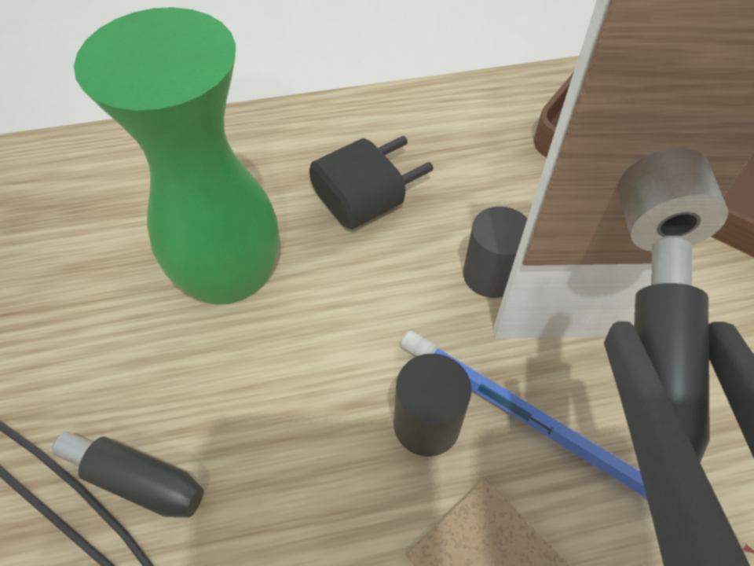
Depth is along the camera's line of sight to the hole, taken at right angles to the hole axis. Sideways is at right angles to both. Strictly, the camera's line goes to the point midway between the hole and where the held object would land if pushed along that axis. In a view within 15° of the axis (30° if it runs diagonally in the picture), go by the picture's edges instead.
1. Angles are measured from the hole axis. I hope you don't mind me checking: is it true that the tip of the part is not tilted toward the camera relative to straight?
No

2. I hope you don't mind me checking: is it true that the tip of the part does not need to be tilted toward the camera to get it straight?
Yes

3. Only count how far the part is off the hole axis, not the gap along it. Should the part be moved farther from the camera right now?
Yes

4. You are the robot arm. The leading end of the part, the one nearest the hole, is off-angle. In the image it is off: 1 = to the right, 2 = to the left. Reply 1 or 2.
1

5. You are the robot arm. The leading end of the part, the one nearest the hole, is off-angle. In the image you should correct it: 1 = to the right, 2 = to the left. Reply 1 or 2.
2

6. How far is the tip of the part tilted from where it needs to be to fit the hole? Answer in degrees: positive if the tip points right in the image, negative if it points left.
+16°

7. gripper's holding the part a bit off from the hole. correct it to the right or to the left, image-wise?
to the right

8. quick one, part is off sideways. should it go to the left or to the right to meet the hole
to the right

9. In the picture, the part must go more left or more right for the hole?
More right
